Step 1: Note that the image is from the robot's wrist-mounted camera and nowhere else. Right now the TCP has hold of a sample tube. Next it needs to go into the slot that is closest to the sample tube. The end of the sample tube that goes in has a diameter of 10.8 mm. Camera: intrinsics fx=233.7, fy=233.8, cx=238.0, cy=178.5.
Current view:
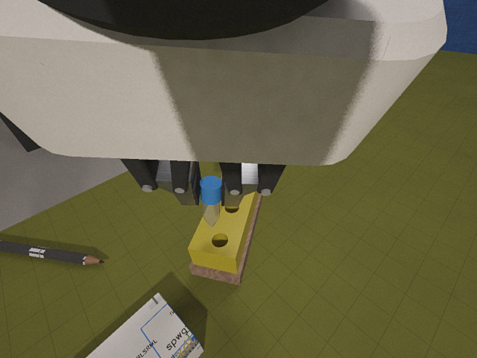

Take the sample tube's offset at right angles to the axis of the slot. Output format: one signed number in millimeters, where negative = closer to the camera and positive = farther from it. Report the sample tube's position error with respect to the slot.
3

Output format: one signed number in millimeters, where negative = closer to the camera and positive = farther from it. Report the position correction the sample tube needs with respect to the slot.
-3

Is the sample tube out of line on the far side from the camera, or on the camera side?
On the far side from the camera, 3 mm.

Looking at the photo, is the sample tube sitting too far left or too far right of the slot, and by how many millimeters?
Too far left, 4 mm

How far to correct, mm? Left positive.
-4 mm

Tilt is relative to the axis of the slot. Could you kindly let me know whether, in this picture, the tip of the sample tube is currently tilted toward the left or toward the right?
The tip is tilted toward the left.

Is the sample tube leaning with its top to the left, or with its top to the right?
Top to the right
